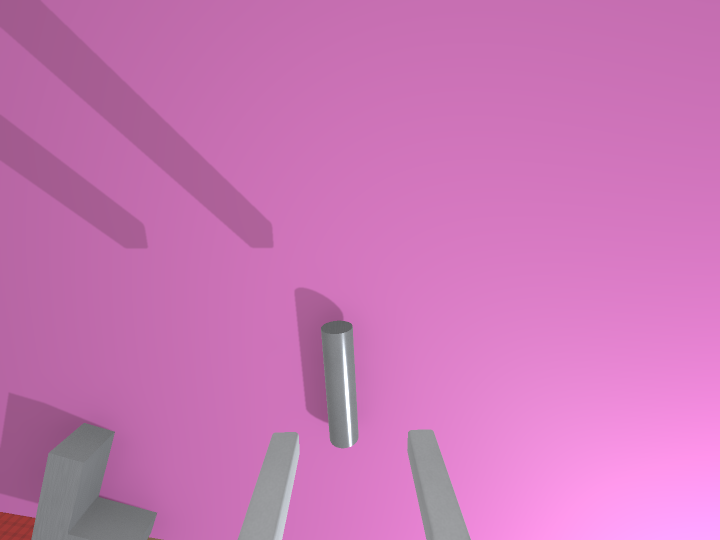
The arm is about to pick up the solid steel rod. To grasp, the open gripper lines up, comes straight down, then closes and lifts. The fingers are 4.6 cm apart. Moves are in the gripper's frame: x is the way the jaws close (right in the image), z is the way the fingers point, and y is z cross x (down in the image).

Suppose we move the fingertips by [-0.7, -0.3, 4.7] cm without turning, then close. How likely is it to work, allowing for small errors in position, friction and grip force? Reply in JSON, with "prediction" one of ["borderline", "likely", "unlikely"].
{"prediction": "unlikely"}
